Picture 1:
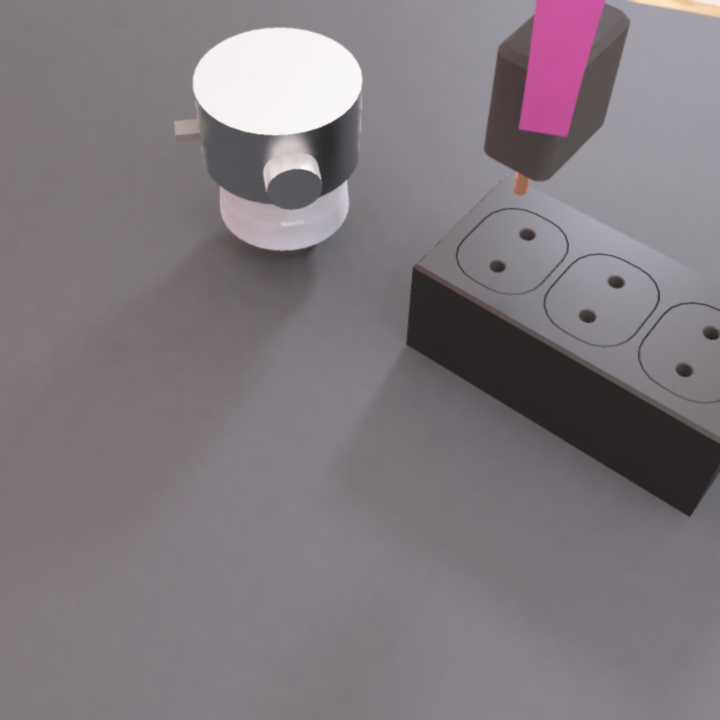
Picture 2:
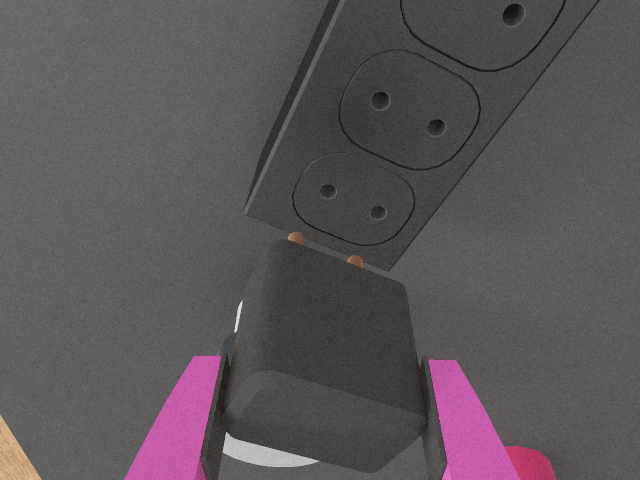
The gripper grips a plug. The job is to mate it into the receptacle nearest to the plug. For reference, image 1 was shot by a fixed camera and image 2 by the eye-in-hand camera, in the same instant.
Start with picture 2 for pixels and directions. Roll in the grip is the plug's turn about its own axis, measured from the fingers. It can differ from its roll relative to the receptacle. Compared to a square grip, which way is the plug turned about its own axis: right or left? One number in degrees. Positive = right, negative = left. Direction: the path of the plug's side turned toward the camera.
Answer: +26
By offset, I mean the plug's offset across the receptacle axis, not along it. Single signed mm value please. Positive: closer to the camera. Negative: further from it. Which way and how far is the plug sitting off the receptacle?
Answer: 2.9
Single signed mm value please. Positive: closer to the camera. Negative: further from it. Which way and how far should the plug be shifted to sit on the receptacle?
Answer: -2.9
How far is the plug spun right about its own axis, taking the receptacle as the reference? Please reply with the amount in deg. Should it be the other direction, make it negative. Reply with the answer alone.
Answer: +1
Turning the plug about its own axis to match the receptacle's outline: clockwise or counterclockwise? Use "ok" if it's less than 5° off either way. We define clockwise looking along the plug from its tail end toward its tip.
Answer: ok
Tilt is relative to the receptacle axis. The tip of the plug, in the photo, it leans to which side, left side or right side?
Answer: left
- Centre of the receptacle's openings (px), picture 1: (512, 250)
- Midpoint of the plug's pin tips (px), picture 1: (536, 175)
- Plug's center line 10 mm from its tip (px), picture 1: (540, 152)
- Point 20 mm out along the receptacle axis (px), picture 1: (520, 208)
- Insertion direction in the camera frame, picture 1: [-0.02, 0.61, 0.80]
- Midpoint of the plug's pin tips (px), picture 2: (326, 248)
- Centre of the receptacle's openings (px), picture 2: (353, 202)
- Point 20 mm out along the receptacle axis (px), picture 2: (353, 240)
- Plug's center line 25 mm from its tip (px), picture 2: (325, 313)
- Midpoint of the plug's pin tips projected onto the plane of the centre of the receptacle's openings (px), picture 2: (329, 194)
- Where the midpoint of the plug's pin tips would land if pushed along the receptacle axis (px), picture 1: (524, 235)
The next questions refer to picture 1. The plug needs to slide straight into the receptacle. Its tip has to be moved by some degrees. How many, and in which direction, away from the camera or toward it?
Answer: 2 degrees, toward the camera.
